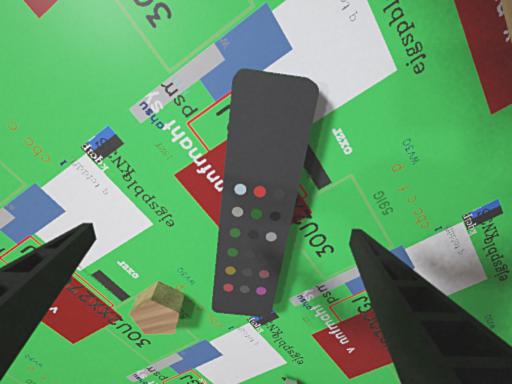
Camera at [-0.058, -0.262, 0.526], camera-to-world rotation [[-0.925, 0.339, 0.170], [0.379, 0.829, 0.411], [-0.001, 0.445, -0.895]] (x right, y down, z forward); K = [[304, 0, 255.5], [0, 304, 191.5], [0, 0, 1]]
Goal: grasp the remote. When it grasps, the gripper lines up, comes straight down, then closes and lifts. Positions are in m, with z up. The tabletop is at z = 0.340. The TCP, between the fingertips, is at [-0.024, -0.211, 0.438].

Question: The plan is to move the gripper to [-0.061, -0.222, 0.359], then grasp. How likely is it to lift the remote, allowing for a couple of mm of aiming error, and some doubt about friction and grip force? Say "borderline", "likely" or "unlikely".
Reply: borderline
